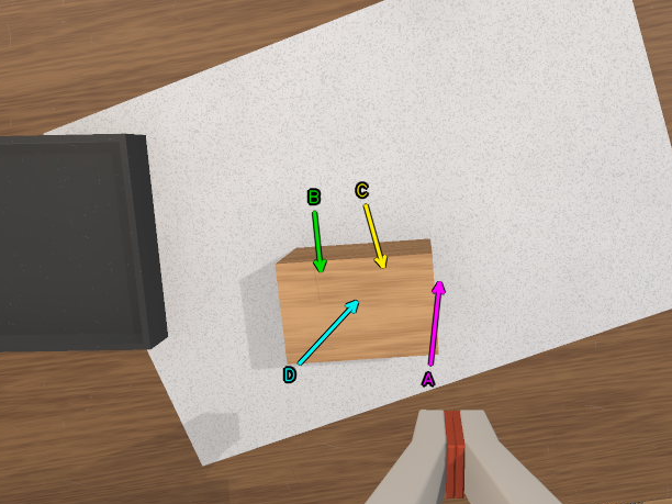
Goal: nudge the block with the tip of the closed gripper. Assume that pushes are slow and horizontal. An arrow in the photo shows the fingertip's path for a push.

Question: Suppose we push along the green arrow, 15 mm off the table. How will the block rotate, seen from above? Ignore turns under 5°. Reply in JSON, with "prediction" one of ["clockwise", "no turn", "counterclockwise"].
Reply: {"prediction": "counterclockwise"}
